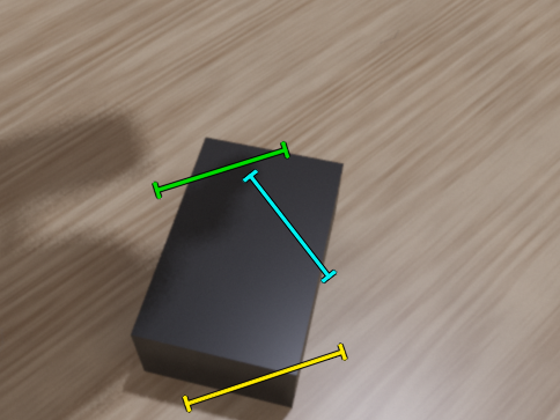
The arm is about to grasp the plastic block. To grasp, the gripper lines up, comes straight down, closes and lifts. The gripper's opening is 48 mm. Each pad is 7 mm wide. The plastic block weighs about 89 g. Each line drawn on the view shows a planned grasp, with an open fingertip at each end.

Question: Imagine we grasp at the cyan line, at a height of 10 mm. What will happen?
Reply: A finger hits the plastic block on the way in.
